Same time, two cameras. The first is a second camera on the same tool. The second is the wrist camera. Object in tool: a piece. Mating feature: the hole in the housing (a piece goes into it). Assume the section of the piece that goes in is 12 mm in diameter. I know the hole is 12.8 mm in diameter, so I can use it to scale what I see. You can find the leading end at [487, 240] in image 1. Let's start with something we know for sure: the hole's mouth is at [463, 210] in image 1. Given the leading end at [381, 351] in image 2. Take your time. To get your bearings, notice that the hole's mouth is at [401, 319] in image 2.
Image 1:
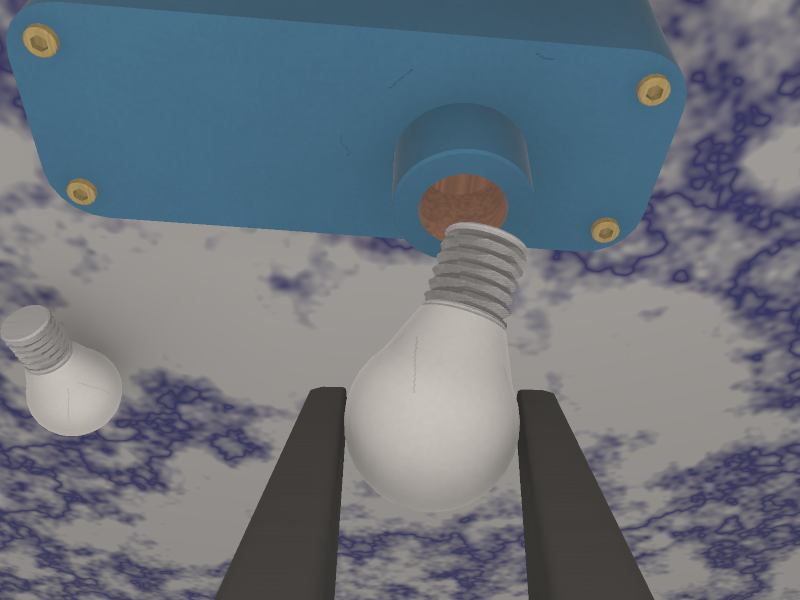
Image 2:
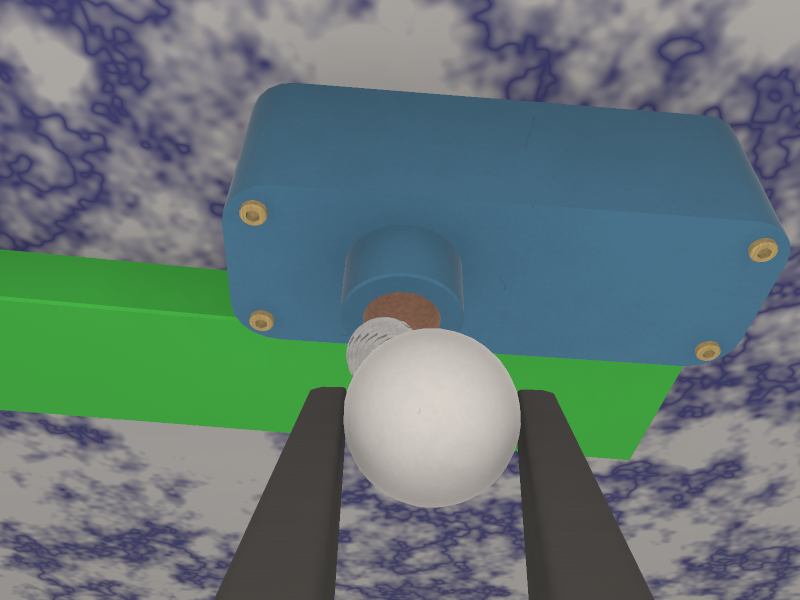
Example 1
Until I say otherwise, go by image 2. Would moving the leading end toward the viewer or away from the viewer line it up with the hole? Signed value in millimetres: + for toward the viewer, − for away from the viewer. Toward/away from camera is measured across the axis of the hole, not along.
0.4
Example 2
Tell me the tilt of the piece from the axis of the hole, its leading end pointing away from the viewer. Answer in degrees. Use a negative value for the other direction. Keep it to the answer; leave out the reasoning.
30
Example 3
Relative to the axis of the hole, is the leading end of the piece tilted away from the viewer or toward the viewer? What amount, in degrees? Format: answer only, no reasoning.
Away, 30 degrees
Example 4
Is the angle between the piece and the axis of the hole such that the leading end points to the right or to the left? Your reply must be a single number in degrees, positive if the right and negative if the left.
-16
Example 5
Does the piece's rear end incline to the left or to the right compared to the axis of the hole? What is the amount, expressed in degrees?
Right, 16 degrees
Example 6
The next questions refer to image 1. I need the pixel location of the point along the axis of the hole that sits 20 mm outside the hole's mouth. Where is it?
[468, 311]
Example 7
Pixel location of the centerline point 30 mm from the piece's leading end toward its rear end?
[421, 453]
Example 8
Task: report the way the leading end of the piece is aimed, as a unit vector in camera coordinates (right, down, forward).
[0.31, -0.92, 0.24]
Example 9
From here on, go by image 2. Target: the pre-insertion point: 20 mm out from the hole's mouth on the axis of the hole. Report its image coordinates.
[399, 419]
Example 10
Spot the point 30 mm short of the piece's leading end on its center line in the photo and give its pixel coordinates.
[442, 430]
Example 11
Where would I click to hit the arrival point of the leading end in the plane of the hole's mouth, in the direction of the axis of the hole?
[383, 320]
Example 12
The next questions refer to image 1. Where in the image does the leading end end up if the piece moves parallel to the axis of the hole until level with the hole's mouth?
[484, 209]
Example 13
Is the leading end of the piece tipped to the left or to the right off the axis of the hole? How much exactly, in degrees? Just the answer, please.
Right, 20 degrees
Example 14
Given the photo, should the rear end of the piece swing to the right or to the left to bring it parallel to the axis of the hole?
Right
